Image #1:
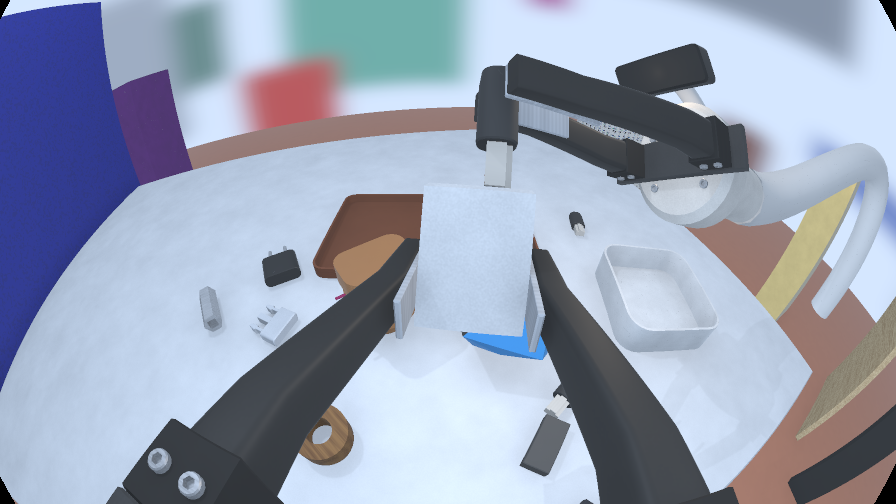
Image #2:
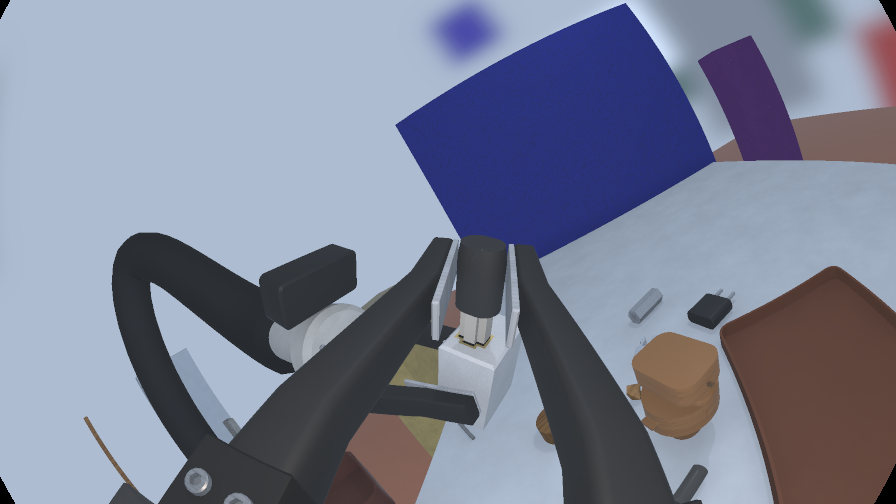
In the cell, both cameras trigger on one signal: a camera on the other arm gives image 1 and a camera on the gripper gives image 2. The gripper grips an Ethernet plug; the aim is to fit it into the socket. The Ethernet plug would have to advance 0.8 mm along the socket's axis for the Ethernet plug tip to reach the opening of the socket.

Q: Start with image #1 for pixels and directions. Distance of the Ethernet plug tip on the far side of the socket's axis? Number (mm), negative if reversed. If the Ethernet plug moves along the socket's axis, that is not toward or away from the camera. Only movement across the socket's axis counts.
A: 0.2

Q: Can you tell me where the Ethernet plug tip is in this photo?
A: (493, 188)

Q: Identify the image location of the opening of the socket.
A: (493, 191)

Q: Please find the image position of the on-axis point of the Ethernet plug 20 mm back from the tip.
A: (497, 132)

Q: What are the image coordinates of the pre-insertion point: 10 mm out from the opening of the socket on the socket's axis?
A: (495, 162)

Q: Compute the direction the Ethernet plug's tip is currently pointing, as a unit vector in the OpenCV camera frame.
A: [-0.08, 1.00, 0.04]

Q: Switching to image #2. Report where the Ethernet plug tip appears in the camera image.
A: (474, 335)

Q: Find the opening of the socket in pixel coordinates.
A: (474, 336)

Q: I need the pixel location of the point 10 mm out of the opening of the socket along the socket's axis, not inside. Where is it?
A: (476, 318)

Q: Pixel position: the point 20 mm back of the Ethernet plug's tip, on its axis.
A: (478, 296)

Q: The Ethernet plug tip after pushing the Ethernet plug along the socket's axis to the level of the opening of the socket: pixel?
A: (474, 336)

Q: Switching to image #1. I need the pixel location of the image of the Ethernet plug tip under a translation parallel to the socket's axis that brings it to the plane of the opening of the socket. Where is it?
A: (493, 191)
